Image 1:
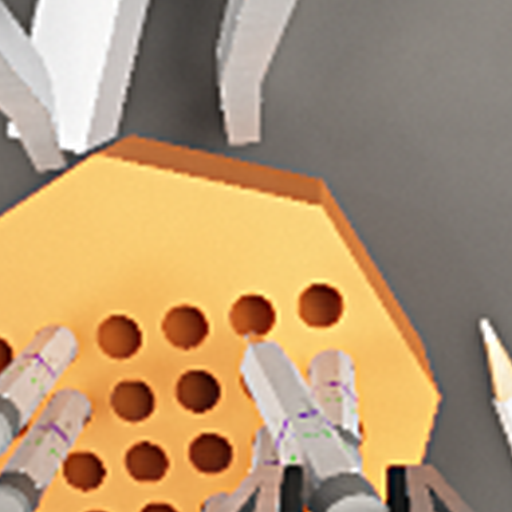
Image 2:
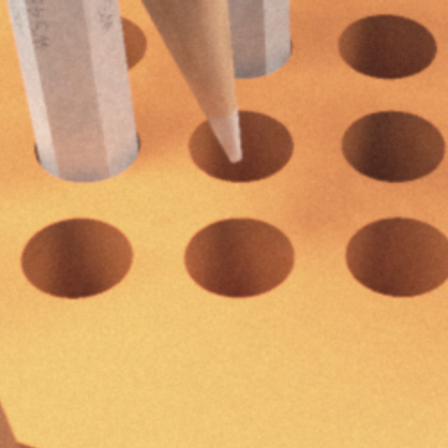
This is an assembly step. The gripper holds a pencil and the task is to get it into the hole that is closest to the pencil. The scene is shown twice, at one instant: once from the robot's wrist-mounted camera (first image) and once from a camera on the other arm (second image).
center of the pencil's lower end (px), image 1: [249, 334]
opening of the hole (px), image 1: [252, 316]
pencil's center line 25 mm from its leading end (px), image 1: [269, 371]
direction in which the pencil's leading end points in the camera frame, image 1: [-0.22, -0.23, 0.95]
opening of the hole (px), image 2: [239, 257]
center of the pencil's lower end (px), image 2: [235, 158]
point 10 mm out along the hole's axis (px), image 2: [233, 166]
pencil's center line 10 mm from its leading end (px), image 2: [202, 52]
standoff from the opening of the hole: 10.0 mm
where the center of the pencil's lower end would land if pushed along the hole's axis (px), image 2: [241, 249]
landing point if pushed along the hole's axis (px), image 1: [252, 321]

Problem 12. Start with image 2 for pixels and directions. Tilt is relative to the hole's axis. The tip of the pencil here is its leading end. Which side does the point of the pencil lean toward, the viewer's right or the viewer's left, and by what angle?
The viewer's right, 11°

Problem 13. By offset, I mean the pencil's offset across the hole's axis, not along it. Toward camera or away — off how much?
1.0 mm away from the camera.

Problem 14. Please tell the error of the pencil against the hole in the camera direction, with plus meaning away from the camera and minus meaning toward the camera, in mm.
+1.0 mm

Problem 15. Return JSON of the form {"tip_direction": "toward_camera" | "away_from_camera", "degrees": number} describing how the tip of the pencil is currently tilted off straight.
{"tip_direction": "toward_camera", "degrees": 3}

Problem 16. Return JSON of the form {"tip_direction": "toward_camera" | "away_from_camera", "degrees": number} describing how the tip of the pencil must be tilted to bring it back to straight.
{"tip_direction": "away_from_camera", "degrees": 3}

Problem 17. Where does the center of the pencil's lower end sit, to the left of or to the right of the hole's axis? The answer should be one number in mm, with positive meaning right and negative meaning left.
0.2

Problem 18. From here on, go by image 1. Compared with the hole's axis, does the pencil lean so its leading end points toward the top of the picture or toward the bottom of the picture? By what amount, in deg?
0°
